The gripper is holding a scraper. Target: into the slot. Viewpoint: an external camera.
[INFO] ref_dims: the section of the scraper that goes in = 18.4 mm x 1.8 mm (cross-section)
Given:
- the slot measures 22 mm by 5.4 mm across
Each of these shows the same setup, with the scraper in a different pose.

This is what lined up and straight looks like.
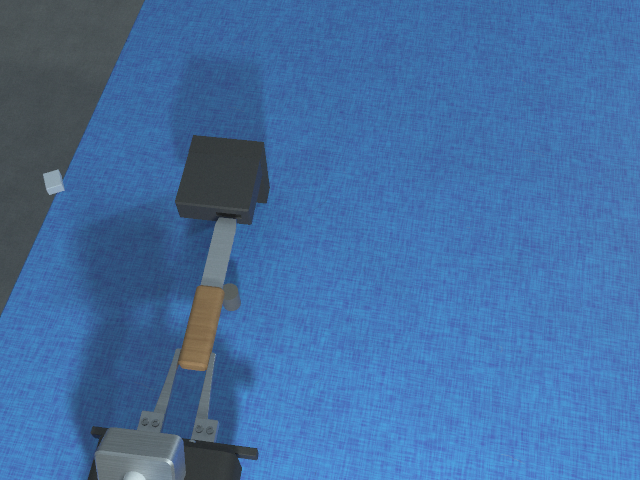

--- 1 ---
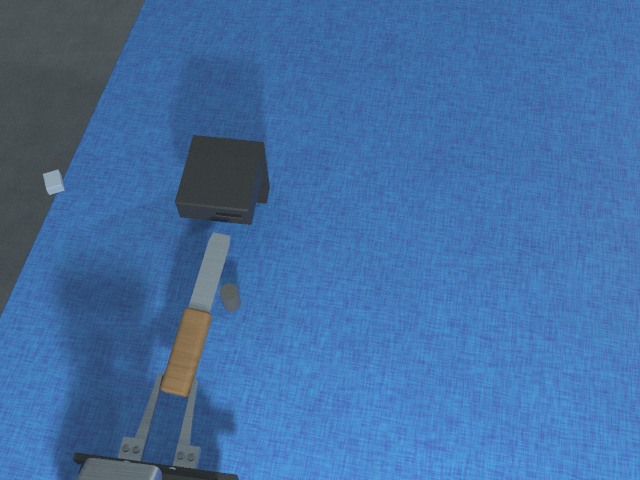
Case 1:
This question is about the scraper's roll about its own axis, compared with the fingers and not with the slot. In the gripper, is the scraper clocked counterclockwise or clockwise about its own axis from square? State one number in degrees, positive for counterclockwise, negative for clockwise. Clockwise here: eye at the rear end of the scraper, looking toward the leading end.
2
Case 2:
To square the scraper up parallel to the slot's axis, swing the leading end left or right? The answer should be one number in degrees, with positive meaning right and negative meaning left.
-3
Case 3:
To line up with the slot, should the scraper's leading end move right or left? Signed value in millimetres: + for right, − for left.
1.7
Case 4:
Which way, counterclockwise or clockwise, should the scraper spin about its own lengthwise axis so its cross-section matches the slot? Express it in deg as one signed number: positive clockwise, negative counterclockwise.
2
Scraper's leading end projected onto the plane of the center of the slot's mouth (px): (227, 212)
